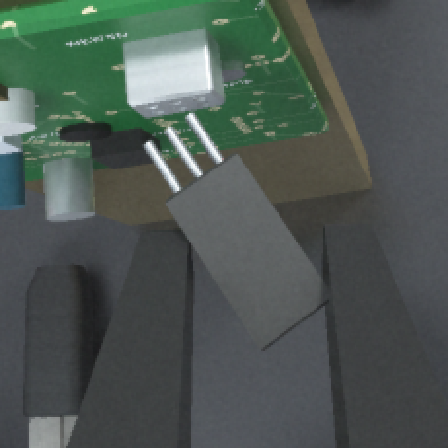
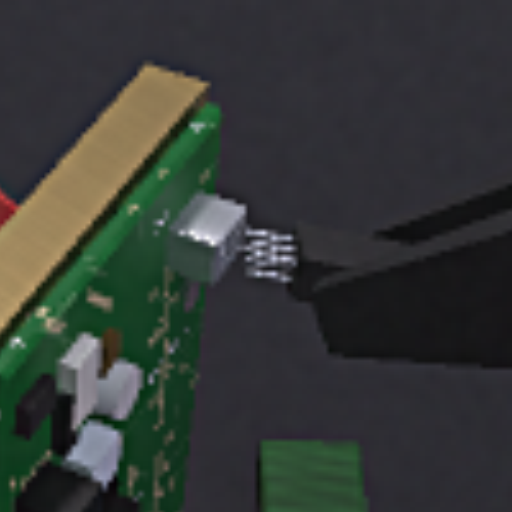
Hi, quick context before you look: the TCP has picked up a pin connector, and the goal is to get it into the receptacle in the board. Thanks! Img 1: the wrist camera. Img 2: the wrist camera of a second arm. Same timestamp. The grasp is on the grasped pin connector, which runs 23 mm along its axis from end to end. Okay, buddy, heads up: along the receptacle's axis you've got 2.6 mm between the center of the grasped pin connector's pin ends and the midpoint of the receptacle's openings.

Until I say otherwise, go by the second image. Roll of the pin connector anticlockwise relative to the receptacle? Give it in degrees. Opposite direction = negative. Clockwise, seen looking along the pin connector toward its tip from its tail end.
-9.5

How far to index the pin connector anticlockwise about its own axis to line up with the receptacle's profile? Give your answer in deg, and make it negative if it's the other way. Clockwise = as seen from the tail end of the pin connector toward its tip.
9.5

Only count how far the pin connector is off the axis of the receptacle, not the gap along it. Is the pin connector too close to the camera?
Yes.

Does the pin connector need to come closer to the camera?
No.

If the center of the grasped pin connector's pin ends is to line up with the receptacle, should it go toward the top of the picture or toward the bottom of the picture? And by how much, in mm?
Down, 0.1 mm

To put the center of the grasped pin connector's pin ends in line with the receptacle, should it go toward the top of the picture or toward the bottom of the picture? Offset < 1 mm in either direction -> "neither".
neither

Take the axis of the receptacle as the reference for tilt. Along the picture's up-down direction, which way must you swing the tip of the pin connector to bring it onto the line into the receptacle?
Upward

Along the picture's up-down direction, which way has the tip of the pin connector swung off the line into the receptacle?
Downward

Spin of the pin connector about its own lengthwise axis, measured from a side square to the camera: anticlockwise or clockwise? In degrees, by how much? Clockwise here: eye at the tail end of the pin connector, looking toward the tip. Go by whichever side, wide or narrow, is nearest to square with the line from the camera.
Unclear from this view: probably between 1.0° clockwise and 47.0° anticlockwise. I'd look again from closer, or from another side.

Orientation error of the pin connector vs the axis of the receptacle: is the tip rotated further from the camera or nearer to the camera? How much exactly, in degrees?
Nearer, 27.2°

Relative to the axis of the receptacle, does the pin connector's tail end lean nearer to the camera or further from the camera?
Further

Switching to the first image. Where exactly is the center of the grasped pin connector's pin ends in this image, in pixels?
(168, 130)

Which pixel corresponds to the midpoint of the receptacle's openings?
(177, 105)

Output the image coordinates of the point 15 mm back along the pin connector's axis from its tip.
(251, 254)

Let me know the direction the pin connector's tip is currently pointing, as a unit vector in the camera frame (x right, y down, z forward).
[-0.57, -0.80, 0.20]

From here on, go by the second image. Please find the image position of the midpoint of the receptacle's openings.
(231, 246)

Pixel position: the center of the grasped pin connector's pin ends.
(247, 251)

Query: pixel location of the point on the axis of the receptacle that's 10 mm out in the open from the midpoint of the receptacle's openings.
(304, 271)

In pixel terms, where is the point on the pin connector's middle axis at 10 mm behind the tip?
(323, 266)

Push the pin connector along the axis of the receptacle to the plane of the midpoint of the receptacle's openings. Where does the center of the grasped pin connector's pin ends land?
(228, 245)

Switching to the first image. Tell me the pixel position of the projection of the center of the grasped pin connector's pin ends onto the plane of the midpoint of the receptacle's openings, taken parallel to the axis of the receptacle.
(166, 105)

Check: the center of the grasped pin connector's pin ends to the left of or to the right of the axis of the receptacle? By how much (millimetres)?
Left, 1.1 mm

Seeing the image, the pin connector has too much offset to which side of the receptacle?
The left

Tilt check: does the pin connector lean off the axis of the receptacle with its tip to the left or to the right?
Left

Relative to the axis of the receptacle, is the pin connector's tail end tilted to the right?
Yes
